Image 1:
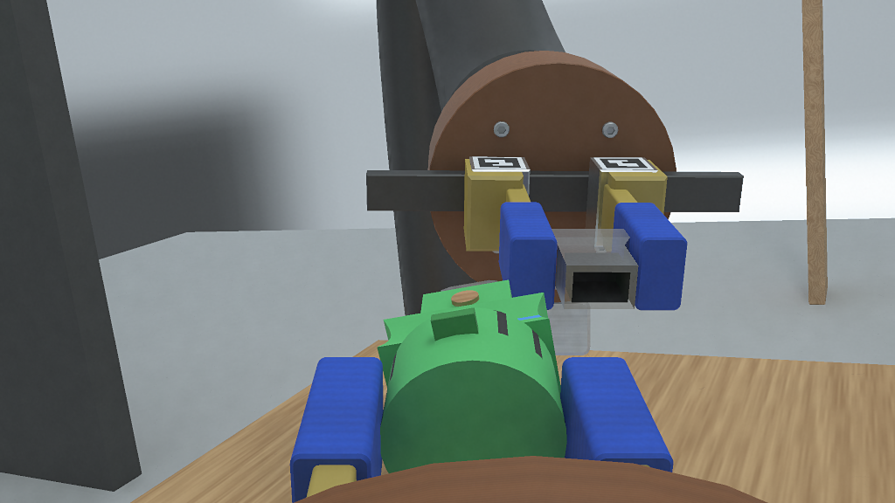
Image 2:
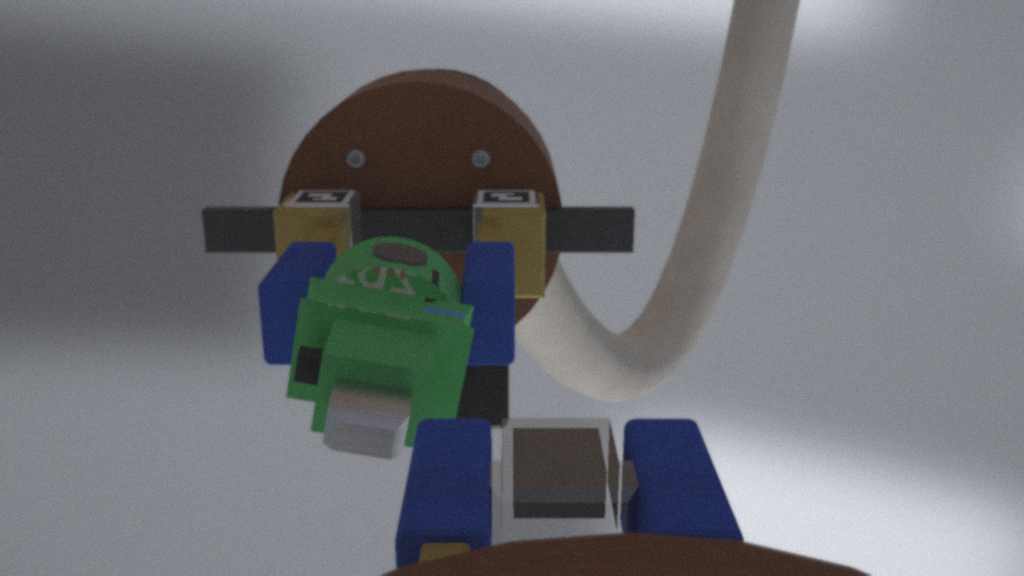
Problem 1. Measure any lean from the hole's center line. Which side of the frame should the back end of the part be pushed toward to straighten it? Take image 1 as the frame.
Right
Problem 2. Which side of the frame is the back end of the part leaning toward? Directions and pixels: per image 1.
Left
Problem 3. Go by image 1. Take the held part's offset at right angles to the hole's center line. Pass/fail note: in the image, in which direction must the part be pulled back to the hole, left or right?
Right
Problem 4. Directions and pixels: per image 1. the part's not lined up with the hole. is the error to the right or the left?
to the left
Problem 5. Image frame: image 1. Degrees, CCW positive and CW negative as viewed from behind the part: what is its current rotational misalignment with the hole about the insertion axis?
12°
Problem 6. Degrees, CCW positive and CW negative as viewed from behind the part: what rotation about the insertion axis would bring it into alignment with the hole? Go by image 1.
-12°
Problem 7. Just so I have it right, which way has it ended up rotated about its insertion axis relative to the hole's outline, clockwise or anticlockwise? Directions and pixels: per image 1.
Anticlockwise
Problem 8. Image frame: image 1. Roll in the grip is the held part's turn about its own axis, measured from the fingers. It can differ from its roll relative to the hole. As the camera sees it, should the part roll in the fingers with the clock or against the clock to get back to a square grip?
with the clock
